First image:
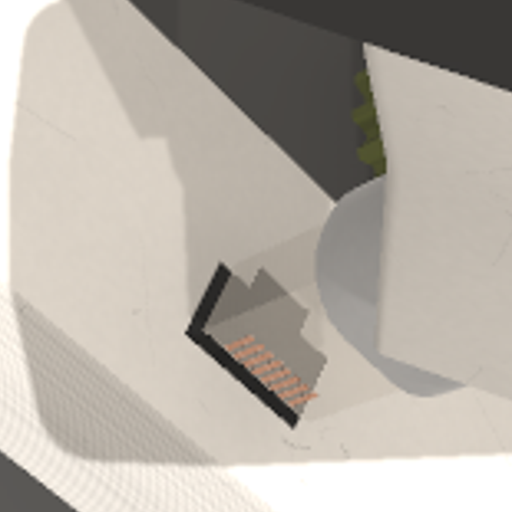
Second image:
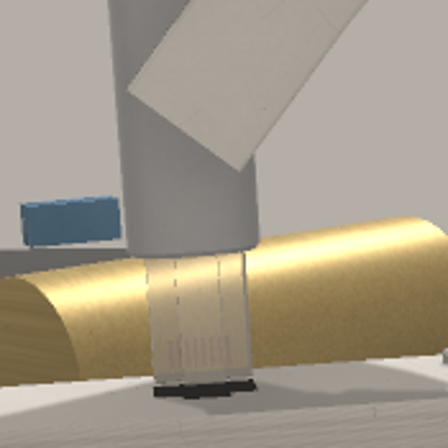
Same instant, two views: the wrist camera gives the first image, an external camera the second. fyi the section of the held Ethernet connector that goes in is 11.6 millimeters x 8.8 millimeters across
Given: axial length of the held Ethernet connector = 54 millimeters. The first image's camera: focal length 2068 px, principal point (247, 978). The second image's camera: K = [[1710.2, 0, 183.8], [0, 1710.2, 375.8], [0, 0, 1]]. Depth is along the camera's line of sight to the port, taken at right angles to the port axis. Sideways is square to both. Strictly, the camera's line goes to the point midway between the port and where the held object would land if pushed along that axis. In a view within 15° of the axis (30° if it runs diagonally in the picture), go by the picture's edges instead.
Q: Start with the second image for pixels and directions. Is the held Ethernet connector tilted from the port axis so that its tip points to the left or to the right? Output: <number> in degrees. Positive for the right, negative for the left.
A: 0

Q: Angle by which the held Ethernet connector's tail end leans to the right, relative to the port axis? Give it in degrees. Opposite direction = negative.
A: 0

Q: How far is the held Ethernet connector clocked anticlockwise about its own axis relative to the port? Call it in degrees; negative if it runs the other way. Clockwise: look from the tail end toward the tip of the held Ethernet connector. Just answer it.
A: 0

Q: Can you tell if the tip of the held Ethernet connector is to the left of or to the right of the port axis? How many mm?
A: 0 mm

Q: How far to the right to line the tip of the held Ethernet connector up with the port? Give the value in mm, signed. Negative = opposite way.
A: 0

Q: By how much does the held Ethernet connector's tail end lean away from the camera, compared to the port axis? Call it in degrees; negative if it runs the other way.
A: 0
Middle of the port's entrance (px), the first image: (257, 346)
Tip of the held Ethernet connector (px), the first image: (269, 345)
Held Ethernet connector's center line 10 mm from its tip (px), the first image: (350, 312)
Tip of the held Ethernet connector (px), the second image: (202, 375)
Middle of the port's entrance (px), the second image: (204, 388)
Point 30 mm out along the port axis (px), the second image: (188, 136)
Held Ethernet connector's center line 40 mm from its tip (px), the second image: (178, 35)
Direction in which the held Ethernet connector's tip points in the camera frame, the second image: [0.07, 0.98, 0.19]
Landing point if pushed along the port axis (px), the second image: (203, 388)
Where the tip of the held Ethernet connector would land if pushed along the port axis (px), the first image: (258, 349)
